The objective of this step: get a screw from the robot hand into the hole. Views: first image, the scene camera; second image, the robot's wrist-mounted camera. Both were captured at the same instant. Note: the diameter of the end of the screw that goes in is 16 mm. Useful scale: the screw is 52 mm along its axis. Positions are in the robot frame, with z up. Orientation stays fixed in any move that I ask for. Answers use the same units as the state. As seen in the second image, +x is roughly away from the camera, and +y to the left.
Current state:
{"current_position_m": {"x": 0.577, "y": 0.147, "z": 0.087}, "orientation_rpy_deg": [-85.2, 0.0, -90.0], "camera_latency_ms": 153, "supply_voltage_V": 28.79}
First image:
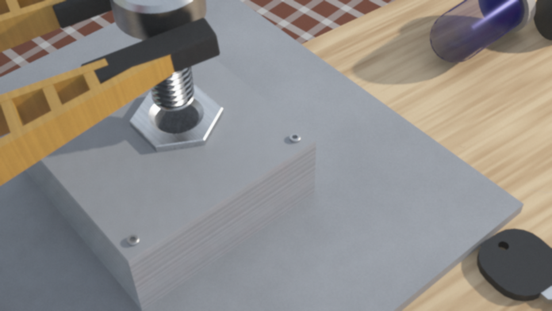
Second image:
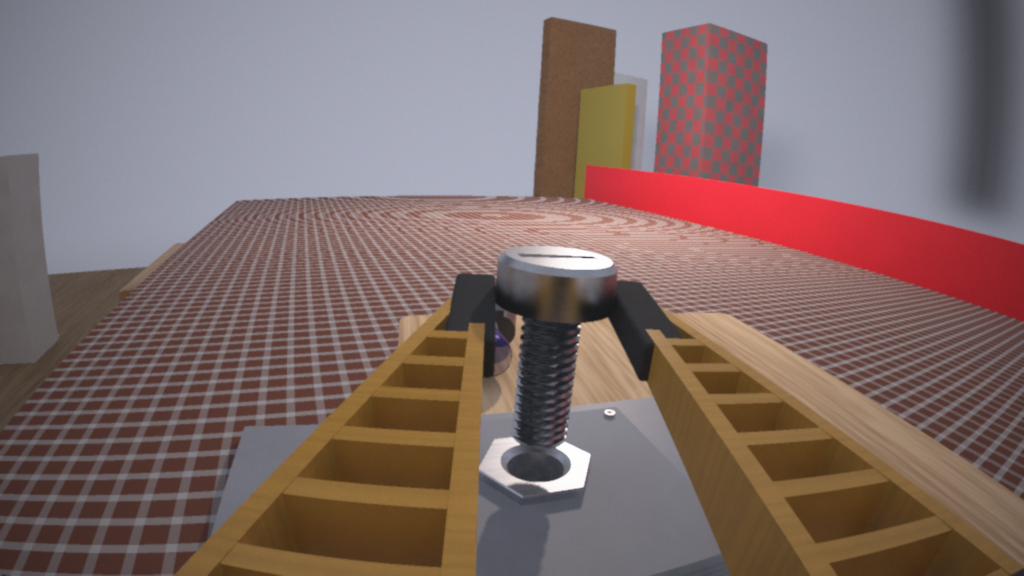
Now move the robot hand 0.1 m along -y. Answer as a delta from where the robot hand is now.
{"x": 0.000, "y": -0.100, "z": 0.000}
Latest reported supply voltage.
28.79 V
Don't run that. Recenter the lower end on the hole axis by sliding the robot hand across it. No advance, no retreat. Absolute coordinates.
{"x": 0.577, "y": 0.147, "z": 0.087}
